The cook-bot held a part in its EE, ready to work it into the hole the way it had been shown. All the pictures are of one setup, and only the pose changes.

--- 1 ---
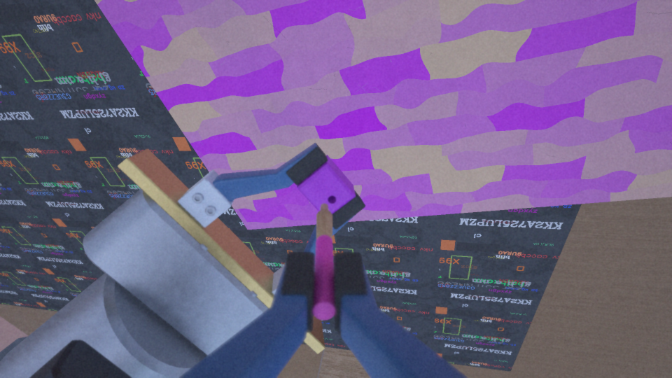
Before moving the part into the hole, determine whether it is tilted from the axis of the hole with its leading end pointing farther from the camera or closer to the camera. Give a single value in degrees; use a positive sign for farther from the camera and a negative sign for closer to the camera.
-0.3

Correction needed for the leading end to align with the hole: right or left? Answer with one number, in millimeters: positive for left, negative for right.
-3.6
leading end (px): (324, 206)

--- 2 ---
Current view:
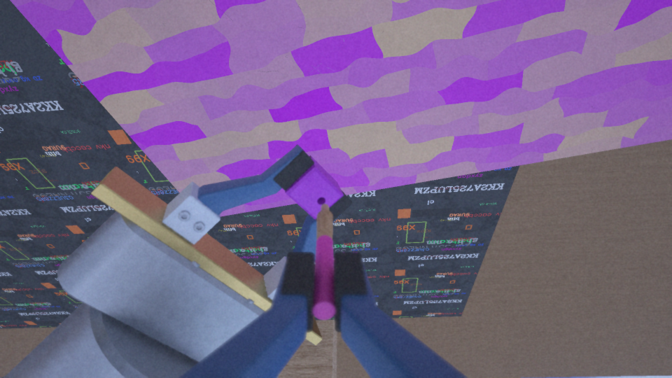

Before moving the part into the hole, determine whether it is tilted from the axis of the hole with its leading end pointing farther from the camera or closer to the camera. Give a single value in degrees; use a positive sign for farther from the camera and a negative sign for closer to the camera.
+8.0

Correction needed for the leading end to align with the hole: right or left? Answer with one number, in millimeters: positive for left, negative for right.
+0.5
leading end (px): (324, 207)
